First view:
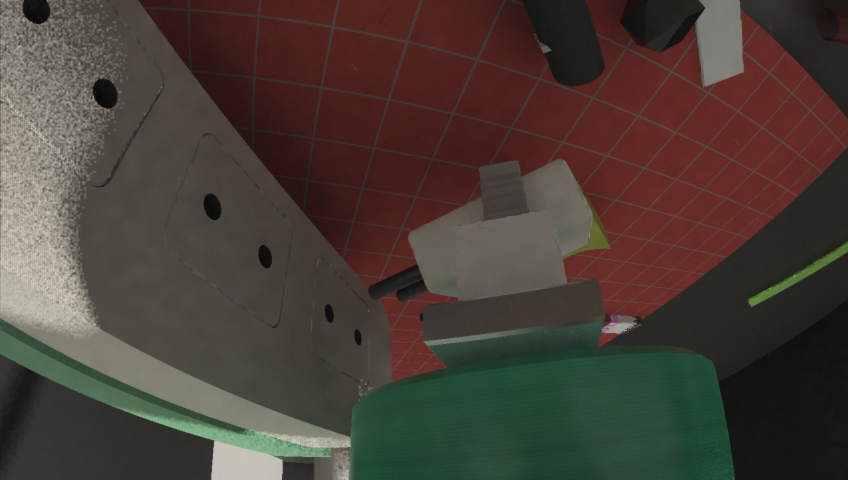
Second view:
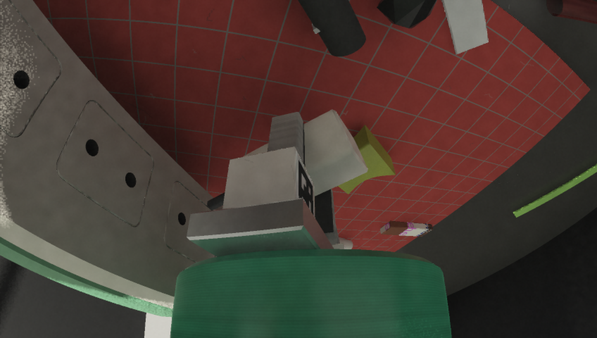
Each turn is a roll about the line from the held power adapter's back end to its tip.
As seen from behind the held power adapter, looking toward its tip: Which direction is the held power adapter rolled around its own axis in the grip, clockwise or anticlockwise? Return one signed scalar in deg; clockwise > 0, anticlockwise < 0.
-21
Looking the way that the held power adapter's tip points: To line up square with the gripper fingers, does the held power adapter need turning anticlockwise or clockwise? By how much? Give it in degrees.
21° clockwise
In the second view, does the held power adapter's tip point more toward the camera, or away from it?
away
